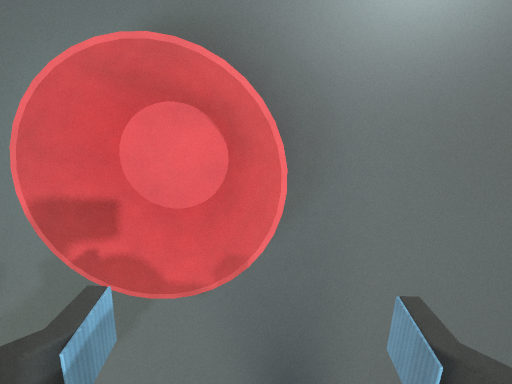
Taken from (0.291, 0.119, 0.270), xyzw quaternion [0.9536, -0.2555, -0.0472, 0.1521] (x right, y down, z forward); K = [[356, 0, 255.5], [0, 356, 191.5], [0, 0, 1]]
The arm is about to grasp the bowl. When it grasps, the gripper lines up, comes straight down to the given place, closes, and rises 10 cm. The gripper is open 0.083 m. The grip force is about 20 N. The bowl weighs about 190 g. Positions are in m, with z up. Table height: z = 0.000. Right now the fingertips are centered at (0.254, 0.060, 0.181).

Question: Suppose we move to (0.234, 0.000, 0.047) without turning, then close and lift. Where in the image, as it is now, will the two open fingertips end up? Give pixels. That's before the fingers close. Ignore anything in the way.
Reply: (216, 266) and (333, 270)

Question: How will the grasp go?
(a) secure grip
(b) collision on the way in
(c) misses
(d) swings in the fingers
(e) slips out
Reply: b

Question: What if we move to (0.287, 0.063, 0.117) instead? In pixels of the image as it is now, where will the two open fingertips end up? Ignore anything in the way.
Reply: (223, 187) and (406, 193)

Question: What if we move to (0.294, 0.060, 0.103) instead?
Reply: (241, 178) and (410, 183)

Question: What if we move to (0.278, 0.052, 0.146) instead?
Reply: (209, 244) and (422, 251)

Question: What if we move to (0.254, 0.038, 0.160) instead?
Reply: (172, 321) and (395, 328)
